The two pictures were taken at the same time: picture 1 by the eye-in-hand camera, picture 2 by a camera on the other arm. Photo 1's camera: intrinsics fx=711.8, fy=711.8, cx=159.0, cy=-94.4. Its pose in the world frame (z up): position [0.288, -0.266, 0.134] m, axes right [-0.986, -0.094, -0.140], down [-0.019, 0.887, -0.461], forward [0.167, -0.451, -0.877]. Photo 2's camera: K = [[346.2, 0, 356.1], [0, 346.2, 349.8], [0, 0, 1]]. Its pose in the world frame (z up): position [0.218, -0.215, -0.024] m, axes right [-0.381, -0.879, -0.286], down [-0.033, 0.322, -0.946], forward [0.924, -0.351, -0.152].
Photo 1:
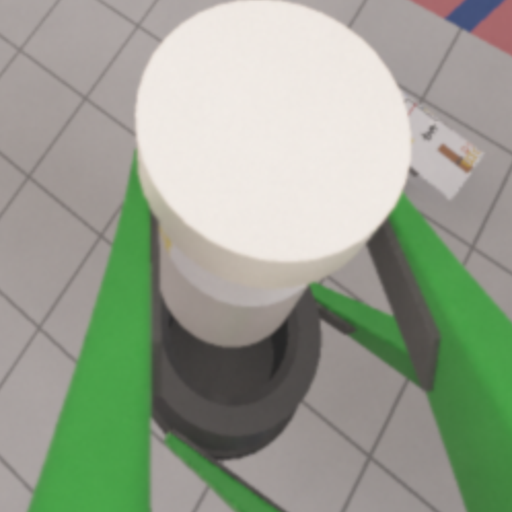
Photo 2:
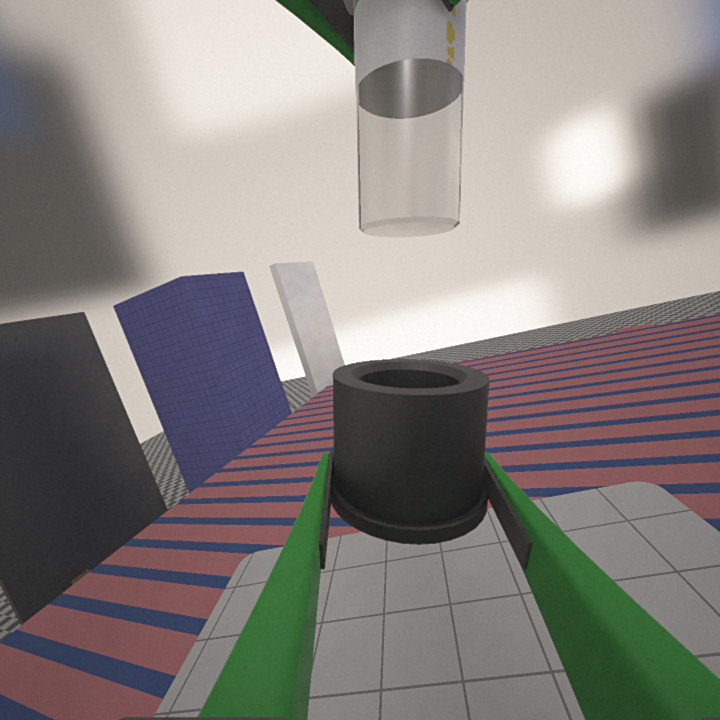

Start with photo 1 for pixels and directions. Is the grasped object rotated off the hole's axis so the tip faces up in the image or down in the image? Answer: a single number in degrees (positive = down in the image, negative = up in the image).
-2
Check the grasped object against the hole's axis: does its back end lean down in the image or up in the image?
down
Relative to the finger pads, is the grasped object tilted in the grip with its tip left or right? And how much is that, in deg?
0°
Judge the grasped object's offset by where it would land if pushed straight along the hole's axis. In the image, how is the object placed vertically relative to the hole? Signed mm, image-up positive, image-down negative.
+1.3 mm
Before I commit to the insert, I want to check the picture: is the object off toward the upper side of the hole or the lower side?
It's off toward the upper side in the picture.
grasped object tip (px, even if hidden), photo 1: (227, 266)
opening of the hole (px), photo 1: (229, 322)
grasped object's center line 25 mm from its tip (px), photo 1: (239, 223)
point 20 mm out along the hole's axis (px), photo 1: (237, 298)
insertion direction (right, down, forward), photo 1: [-0.01, 0.67, 0.74]
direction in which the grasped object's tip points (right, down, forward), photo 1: [-0.01, 0.65, 0.76]
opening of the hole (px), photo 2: (408, 372)
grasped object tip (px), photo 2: (408, 230)
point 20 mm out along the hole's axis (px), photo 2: (410, 296)
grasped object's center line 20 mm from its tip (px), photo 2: (408, 146)
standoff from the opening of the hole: 36.9 mm
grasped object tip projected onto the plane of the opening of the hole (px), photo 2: (405, 370)
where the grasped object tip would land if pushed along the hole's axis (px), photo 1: (214, 315)
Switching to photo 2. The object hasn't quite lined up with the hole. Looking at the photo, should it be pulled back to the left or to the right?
It should be pulled back to the right.
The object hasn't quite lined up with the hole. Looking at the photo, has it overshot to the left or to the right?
It has overshot to the left.
